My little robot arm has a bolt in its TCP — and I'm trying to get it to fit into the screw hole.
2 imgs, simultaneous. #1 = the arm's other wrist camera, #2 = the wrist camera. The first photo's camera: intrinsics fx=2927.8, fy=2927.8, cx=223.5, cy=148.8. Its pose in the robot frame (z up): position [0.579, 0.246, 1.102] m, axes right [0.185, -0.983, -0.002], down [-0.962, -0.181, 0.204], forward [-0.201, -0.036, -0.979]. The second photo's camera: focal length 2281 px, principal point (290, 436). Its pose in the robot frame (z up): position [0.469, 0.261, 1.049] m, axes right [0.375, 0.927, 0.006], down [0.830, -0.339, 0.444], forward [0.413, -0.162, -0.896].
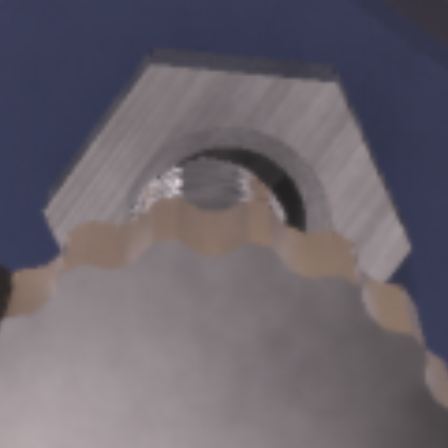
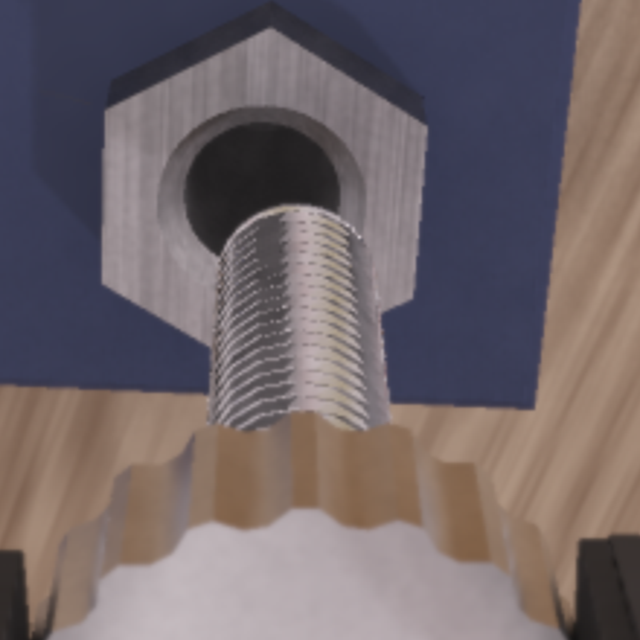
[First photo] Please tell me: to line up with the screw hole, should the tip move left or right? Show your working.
Tip at (206, 235), screw hole at (227, 230)
Gap along the axis ≈ 11.4 mm
Pushed straight in, it lands at (207, 200)
Its miss has a component of 19.5 px left
Scale that way ≈ 12.92 px/mm
Offset = 19.5 / 12.92 = 1.5 mm
Answer: right
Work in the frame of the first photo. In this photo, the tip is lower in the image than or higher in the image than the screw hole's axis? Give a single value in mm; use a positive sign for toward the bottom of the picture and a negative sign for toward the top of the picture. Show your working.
Tip at (206, 235), screw hole at (227, 230)
Gap along the axis ≈ 11.4 mm
Pushed straight in, it lands at (207, 200)
Its miss has a component of 29.7 px toward the top of the picture
Scale that way ≈ 12.59 px/mm
Offset = 29.7 / 12.59 = 2.4 mm
Answer: -2.4
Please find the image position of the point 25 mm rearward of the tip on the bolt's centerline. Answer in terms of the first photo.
(204, 322)
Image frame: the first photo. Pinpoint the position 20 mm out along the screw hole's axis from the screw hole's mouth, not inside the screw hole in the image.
(227, 295)
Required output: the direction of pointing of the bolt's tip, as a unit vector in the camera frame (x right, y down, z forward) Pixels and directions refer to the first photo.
[0.00, -0.20, 0.98]
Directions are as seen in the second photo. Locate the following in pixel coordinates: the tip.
(295, 275)
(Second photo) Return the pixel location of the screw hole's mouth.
(261, 206)
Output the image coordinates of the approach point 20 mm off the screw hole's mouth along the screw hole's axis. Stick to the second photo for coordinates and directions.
(260, 306)
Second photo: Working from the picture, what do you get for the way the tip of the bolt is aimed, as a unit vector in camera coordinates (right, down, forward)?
[-0.01, -0.45, 0.89]
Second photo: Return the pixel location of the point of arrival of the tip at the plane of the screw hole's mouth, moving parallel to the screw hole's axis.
(294, 220)
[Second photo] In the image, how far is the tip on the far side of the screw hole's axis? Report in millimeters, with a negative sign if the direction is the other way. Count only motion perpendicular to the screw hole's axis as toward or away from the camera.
1.2
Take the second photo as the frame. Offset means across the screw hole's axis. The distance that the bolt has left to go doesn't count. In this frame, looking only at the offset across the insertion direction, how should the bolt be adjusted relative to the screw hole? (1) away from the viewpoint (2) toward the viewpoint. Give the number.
2
